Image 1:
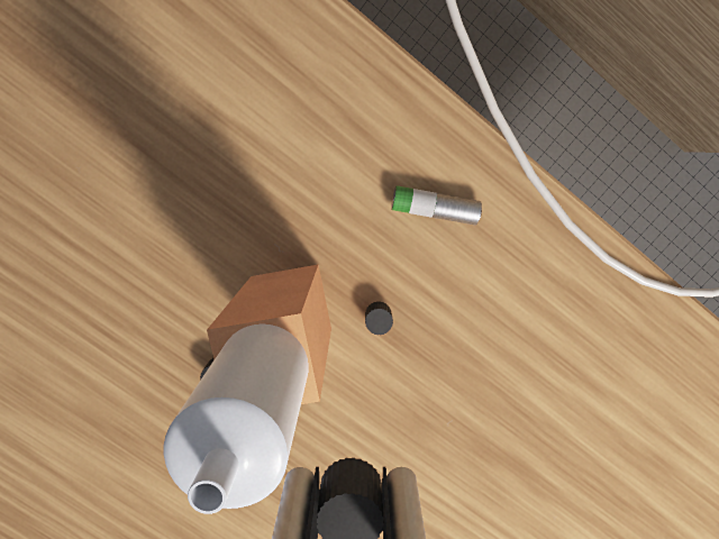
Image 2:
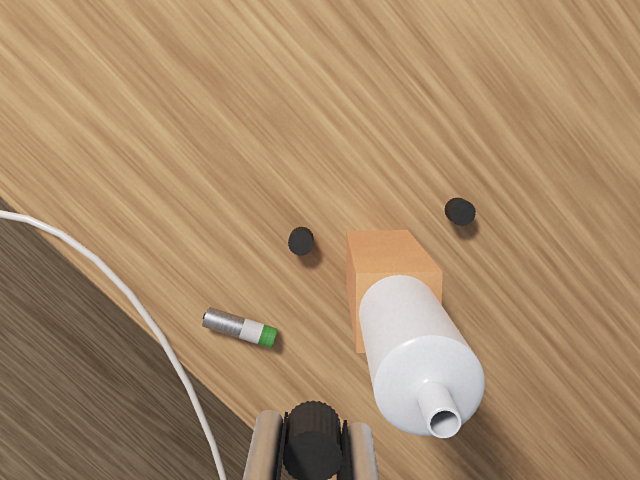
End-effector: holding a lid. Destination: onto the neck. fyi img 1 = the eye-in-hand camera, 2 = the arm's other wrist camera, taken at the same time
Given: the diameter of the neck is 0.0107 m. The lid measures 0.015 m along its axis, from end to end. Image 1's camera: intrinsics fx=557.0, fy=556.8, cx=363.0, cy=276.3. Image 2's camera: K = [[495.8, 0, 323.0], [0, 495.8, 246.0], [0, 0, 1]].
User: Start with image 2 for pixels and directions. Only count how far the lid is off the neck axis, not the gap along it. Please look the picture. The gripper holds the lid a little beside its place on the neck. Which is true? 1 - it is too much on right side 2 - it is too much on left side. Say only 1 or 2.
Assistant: 2
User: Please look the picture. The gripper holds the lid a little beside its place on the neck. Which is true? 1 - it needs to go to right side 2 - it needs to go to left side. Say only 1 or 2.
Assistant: 1
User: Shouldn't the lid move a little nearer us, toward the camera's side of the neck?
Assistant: No
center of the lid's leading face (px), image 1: [351, 484]
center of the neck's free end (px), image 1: [206, 497]
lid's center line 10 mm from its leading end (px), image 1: [350, 508]
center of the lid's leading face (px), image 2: [313, 425]
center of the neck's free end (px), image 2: [444, 423]
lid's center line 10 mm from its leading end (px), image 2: [312, 445]
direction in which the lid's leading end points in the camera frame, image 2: [-0.01, -0.22, 0.97]
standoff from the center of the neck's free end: 2.2 mm
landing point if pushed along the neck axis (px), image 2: [313, 420]
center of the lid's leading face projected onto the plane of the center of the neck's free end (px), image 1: [351, 479]
